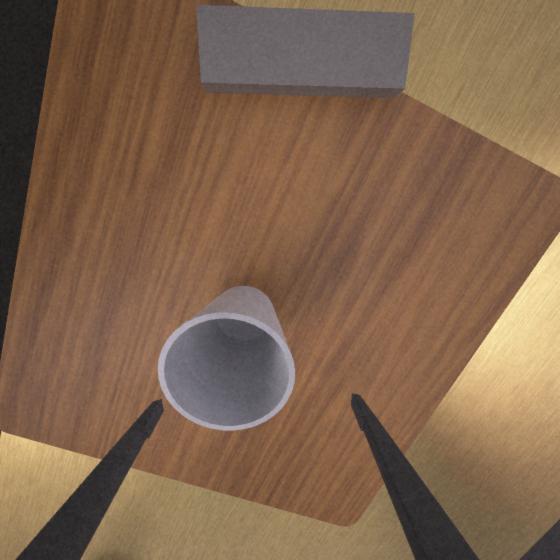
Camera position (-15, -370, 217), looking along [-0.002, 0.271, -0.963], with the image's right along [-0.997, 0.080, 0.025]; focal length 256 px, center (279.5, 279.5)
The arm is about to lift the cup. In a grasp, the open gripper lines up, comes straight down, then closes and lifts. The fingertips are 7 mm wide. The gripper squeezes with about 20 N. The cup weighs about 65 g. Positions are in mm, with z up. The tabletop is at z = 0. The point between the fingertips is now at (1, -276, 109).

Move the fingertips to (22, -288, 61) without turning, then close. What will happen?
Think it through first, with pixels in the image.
Open fingertips: (157, 341) and (299, 337)
Their height above the table: 61 mm
Way in: clear.
The fingers overlap it by 27 mm from their tips.
Width at the pads: 75 mm
Once gripped, the pads press on it about 5° from head-on.
Weight: about 65 g
Center of mass: (237, 336), 9 mm horizontally from the middle of where it's gripped
The pads can hold that.
Answer: It's held firmly, and lifts cleanly.

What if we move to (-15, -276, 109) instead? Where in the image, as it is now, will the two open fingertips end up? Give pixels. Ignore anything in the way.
(193, 402) and (381, 396)

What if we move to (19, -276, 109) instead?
(127, 407) and (315, 402)
